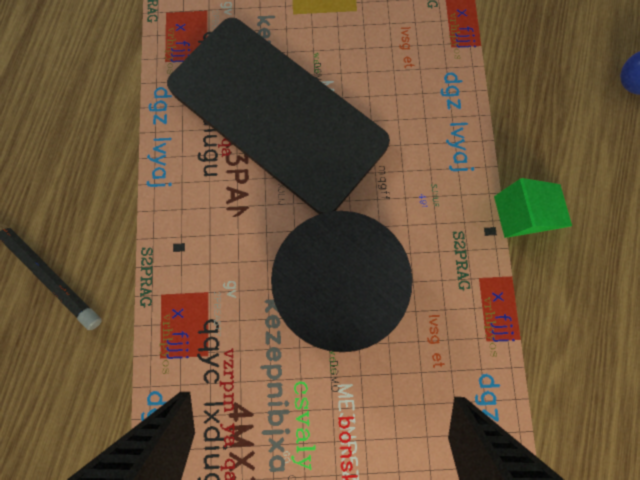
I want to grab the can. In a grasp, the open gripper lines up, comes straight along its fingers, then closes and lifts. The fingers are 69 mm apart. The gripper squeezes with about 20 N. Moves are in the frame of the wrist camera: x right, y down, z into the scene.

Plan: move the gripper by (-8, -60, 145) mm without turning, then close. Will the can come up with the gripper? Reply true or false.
false
